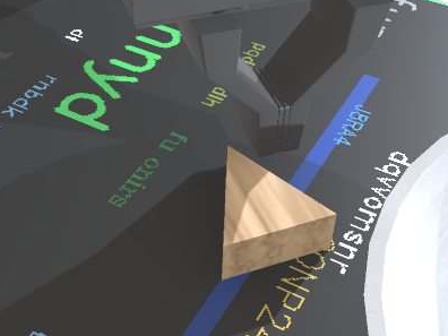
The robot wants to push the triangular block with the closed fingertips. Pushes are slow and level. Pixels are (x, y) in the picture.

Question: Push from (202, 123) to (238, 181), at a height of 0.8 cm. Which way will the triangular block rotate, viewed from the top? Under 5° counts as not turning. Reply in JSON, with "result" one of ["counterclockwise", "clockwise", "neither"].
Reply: {"result": "neither"}
